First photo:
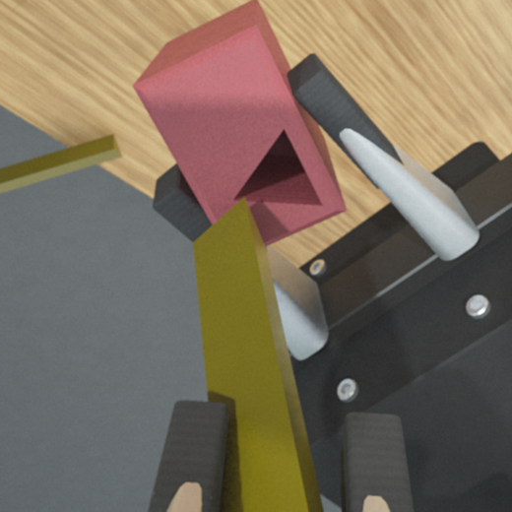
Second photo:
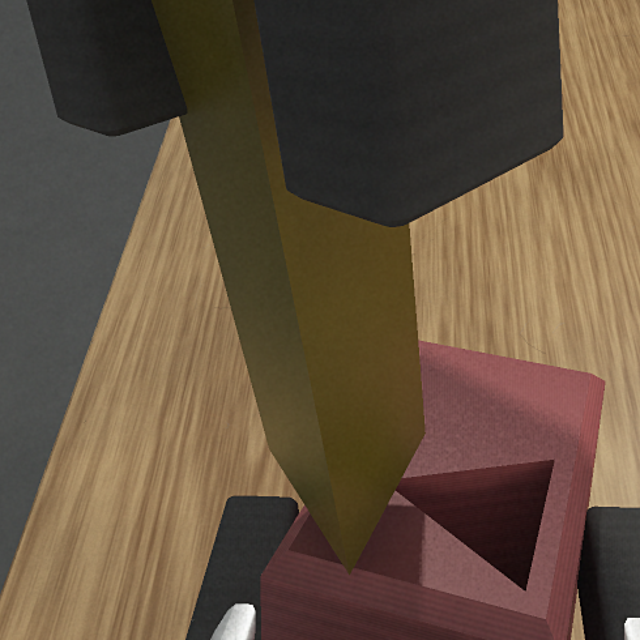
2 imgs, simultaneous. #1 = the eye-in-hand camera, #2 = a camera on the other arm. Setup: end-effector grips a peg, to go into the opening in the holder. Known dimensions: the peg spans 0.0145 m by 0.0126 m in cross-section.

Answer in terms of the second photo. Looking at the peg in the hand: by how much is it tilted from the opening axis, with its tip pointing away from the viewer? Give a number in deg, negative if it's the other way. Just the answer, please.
+19
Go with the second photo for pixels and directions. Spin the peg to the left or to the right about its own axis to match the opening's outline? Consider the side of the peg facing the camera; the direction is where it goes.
right
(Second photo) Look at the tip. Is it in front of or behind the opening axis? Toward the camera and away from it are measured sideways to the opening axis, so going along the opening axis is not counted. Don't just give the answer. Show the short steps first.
The second photo: tip at (348, 482), opening at (486, 505)
The first photo: tip at (234, 229), opening at (279, 178)
Let g be the gap along the axis, d the offset away from the second photo's camera, and s the offset to the right in the second photo
s ≈ -12.6 mm
In the second photo it looks 0.4 mm out along the axis: 0.77 g + 0.64 d + 0.06 s = 0.4
In the first photo it looks 8.9 mm out along the axis: 0.38 g - 0.75 d - 0.54 s = 8.9
Solving: g = 2.7 mm, d = -1.4 mm
Final answer: in front
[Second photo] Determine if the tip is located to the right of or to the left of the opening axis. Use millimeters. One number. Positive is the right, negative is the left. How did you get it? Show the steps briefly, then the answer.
Tip at (348, 482), opening at (486, 505)
Gap along the axis ≈ 2.8 mm
Pushed straight in, it lands at (347, 507)
Its miss has a component of 139.0 px to the left
Scale that way ≈ 11.06 px/mm
Offset = 139.0 / 11.06 = 12.6 mm
Final answer: -12.6
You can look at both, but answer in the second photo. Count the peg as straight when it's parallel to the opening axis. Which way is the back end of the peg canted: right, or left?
It's canted left.
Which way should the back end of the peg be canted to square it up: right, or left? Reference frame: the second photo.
It should be canted right.
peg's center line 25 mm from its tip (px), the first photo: (253, 338)
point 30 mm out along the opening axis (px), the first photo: (286, 256)
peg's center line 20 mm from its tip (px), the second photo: (320, 329)
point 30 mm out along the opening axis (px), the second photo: (513, 197)
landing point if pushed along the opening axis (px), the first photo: (235, 223)
